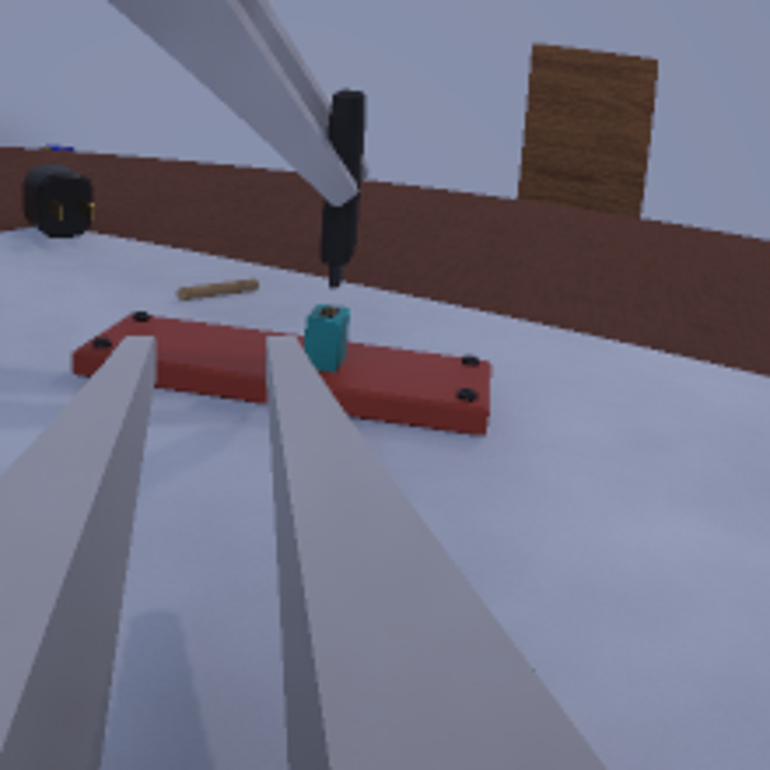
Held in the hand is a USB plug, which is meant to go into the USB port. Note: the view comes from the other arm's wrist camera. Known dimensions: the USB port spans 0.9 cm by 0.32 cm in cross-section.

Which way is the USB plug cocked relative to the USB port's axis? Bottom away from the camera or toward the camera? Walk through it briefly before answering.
If it were straight, the USB plug would be seen about 77° from end-on
It's seen about 70° from end-on
Its top leans 77 - 70 = 7° toward the camera, so its bottom points away from the camera
So: away

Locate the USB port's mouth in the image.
x=329, y=312

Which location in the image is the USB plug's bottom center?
x=335, y=283

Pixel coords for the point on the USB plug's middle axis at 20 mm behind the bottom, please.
x=341, y=203

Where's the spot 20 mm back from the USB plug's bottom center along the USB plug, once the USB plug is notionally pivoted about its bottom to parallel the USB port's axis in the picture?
x=342, y=201

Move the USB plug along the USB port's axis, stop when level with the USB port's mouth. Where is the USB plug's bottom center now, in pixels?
x=333, y=309

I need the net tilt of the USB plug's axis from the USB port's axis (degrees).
7°
